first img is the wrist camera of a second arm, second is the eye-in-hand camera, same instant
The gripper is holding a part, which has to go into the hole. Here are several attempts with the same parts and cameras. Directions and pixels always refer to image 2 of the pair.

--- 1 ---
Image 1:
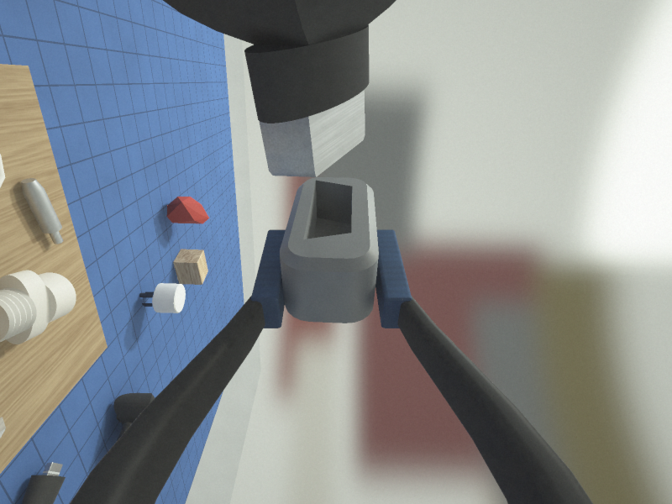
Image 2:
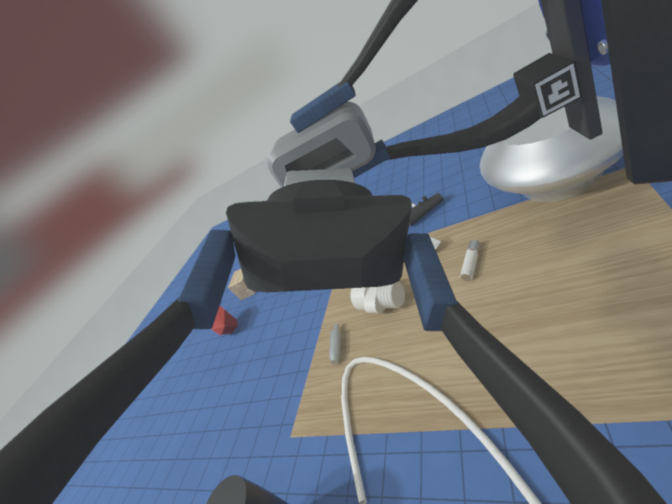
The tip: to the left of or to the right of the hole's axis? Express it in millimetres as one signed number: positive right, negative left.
2.1
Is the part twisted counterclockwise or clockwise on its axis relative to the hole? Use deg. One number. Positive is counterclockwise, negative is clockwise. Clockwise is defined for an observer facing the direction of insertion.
-27
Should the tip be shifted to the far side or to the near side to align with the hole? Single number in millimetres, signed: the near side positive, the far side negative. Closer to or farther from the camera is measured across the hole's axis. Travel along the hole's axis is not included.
0.5
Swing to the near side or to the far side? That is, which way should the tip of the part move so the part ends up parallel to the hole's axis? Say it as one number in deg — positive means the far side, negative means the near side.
3
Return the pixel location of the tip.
[319, 180]

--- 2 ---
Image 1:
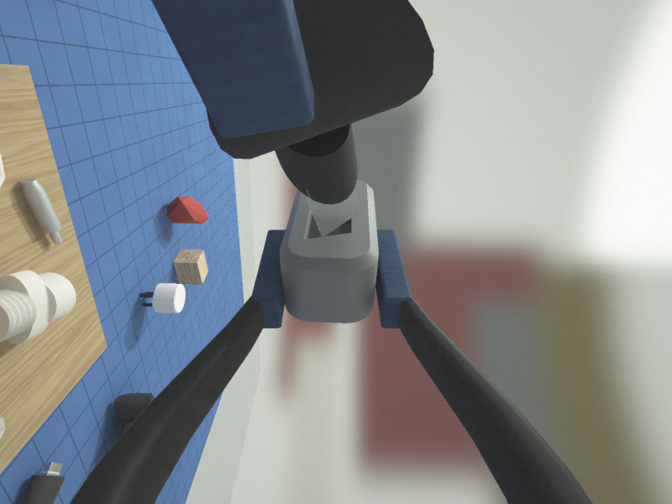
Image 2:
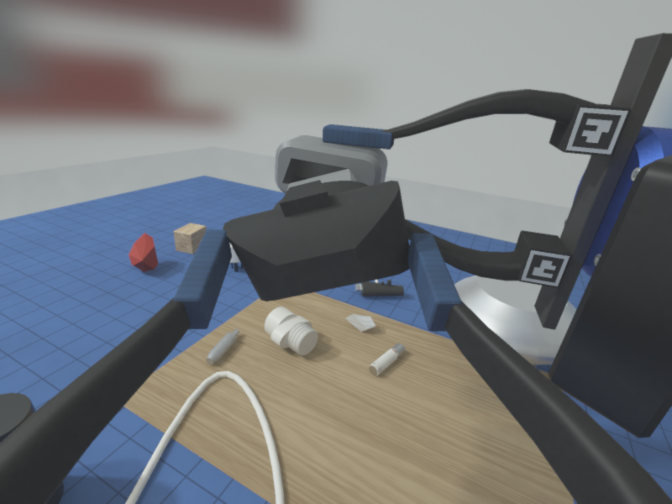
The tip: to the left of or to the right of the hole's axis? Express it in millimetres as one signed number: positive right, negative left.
4.1
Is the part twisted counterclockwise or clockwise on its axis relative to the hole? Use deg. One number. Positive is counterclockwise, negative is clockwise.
20
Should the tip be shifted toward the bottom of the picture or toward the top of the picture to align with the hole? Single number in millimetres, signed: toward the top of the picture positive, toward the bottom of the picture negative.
2.3
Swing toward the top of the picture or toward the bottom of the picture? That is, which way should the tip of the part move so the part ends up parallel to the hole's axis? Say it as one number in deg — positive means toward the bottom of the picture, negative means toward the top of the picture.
11
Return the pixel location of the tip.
[322, 187]

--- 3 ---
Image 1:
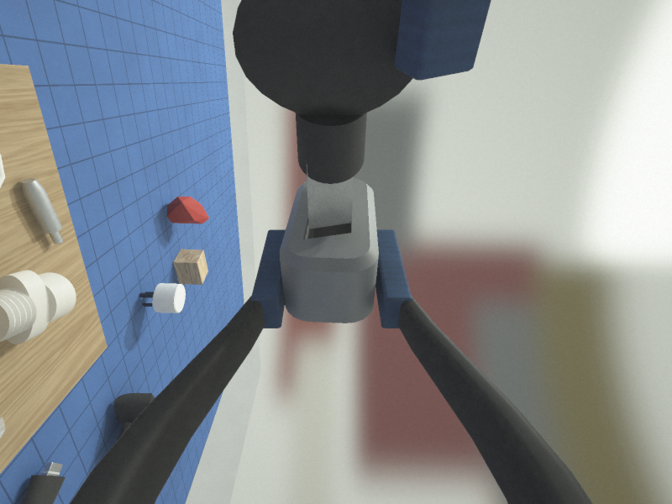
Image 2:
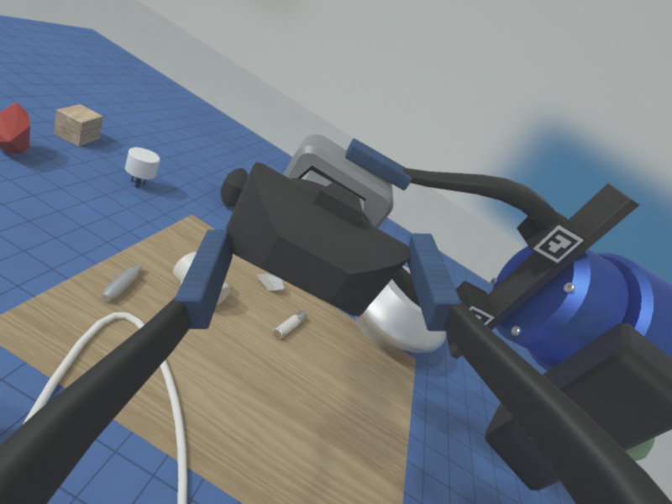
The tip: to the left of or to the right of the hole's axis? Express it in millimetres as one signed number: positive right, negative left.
0.2
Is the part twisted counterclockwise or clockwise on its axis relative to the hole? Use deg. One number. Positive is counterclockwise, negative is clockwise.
3
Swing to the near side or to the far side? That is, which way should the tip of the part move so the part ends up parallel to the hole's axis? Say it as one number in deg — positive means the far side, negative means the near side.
-1
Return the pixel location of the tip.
[332, 195]

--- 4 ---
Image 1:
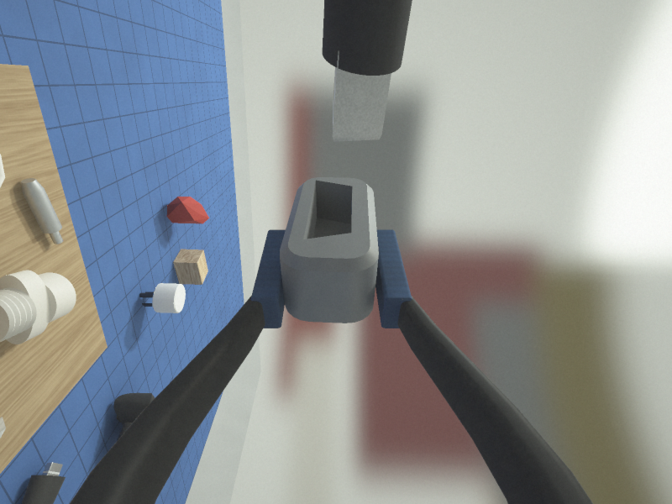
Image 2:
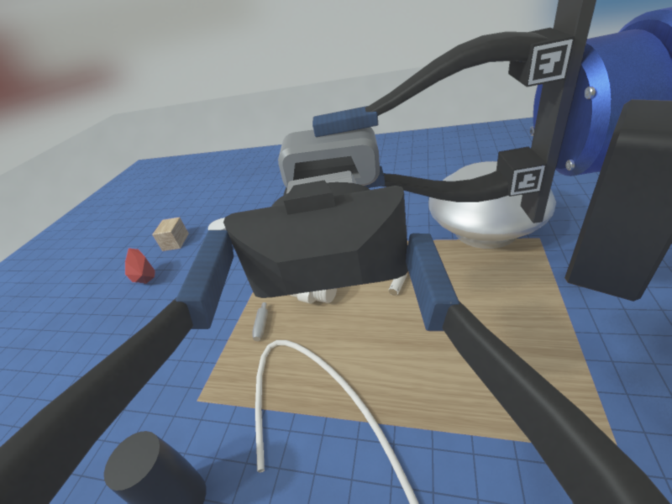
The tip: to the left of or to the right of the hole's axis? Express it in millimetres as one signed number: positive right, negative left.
-1.0
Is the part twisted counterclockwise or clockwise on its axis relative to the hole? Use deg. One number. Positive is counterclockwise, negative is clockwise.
3
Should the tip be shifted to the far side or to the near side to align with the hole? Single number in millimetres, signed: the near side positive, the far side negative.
-5.9
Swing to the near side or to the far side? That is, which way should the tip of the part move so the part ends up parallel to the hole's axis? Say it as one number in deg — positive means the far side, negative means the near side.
-4
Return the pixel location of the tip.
[321, 187]

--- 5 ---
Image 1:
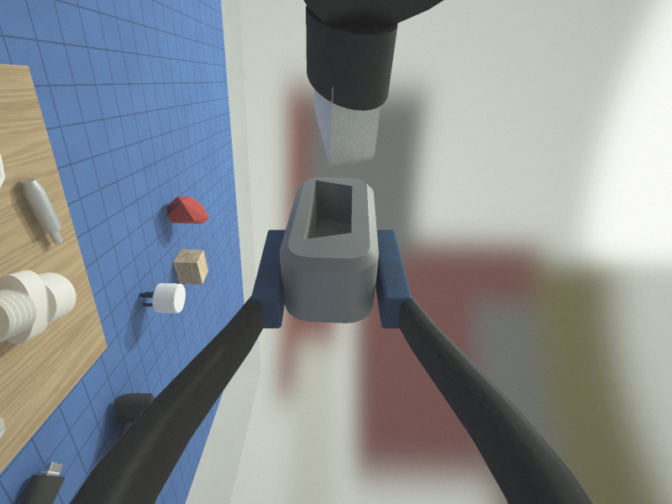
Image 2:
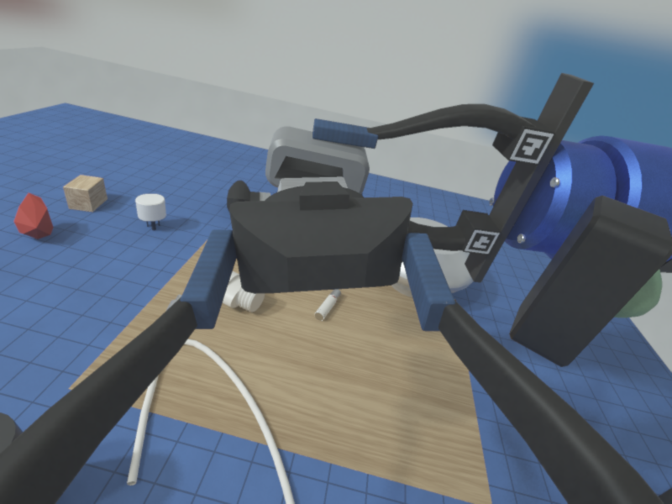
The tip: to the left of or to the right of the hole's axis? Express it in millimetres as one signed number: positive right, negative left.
0.6
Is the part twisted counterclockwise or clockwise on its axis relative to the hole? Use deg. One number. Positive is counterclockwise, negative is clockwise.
11
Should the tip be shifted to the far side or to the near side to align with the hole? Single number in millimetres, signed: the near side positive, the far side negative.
-2.8
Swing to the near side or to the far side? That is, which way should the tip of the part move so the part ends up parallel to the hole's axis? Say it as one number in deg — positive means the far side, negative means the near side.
-1
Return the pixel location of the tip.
[312, 188]

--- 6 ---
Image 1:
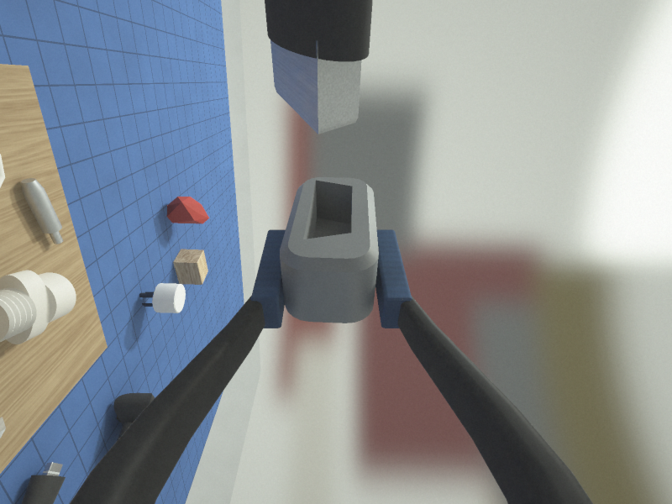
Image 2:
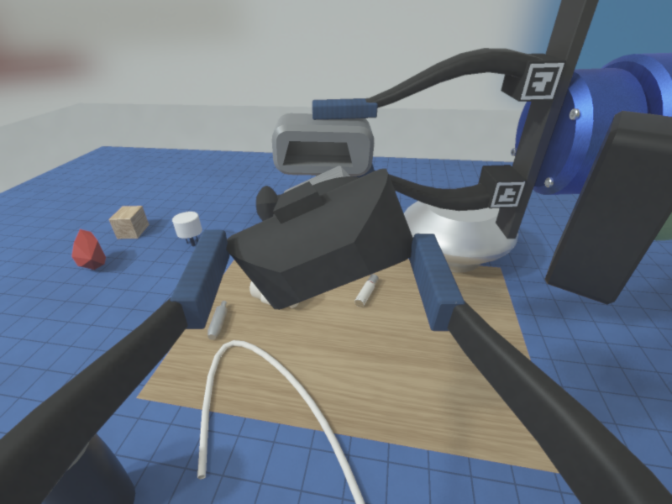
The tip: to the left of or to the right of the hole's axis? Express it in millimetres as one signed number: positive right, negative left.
0.3
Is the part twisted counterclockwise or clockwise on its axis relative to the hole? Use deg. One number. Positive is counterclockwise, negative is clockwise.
26
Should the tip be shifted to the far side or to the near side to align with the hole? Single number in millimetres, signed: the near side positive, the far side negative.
4.2
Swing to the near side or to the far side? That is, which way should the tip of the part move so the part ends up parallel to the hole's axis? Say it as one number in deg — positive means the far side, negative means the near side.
-1
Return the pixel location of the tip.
[317, 188]
